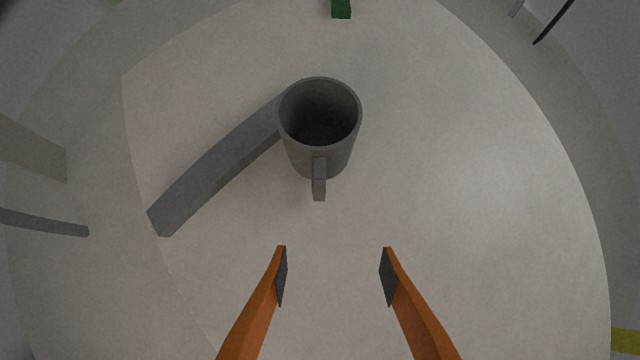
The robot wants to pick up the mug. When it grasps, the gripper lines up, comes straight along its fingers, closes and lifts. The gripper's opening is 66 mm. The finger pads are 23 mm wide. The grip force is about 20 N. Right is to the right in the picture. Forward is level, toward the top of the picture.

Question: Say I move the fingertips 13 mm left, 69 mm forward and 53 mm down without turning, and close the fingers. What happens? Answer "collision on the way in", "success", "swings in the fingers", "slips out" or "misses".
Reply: success

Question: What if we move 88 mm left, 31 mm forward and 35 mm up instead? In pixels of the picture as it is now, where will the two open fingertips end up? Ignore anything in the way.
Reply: (155, 203) and (242, 210)

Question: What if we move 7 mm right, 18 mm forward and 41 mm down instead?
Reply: (302, 234) and (376, 235)
